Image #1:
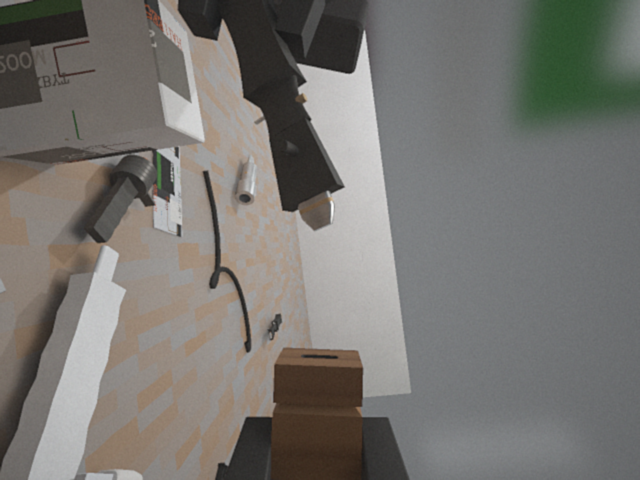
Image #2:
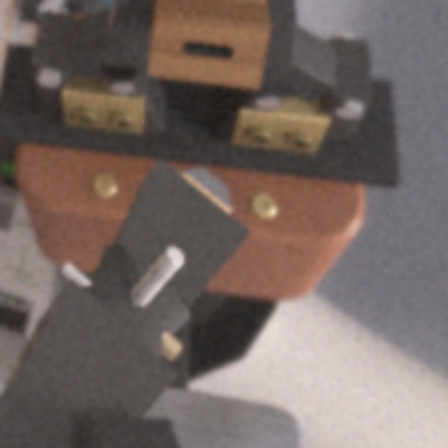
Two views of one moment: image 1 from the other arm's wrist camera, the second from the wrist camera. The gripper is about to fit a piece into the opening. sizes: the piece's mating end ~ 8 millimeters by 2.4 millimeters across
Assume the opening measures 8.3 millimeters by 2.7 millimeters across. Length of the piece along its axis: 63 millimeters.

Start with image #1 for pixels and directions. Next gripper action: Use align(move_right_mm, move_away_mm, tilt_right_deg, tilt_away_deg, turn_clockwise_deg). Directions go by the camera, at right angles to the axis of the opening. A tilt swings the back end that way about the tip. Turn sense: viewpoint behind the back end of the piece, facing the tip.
align(0.0, 3.6, 20, -6, -24)

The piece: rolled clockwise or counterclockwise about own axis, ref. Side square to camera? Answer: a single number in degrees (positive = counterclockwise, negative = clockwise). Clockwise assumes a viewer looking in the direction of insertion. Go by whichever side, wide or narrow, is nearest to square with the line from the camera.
-22

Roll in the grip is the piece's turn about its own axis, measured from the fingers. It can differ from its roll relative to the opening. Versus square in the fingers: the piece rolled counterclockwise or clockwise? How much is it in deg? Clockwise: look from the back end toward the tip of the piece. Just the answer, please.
clockwise, 28°
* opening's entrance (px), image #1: [319, 356]
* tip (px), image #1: [323, 227]
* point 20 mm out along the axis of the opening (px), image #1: [322, 265]
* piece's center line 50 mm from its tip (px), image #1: [256, 33]
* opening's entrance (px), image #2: [208, 50]
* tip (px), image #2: [212, 180]
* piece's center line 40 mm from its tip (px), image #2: [79, 385]
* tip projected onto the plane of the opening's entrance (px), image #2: [205, 69]
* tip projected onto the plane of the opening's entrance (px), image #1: [319, 361]

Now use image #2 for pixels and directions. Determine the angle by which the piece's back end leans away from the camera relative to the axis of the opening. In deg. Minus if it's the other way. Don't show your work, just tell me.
-9
